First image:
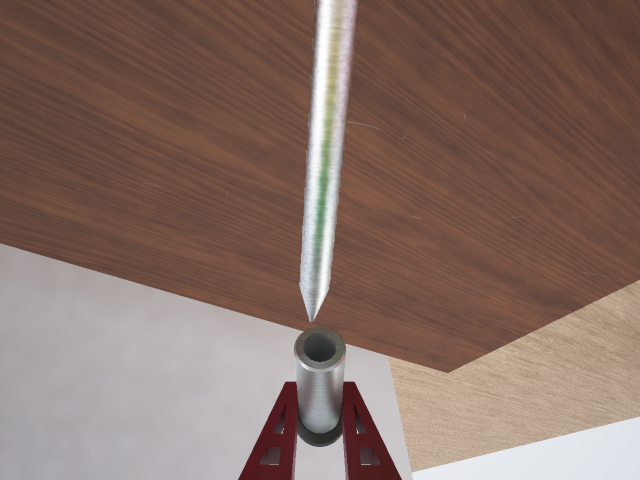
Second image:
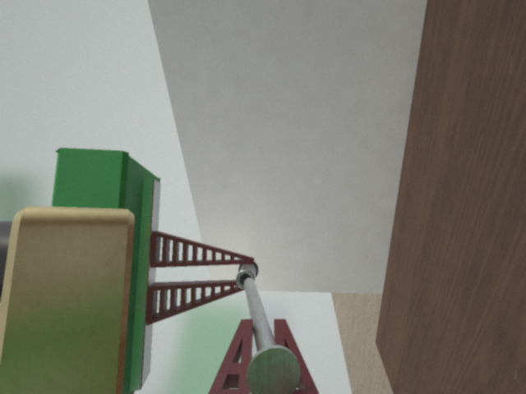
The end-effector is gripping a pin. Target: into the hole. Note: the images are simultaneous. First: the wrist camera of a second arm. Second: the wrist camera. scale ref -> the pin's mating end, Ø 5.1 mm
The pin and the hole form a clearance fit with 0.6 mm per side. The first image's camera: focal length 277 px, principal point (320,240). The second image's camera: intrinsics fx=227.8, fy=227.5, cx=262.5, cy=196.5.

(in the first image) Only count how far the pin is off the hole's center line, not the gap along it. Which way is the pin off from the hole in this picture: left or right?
left
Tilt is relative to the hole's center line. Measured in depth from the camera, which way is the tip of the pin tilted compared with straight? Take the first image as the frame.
Toward the camera
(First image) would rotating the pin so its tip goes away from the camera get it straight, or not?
yes
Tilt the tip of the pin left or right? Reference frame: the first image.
Right
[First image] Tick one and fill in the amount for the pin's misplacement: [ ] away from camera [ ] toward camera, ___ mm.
Away from camera, 1.8 mm
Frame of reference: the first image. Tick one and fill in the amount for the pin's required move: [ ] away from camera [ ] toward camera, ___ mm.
Toward camera, 1.8 mm
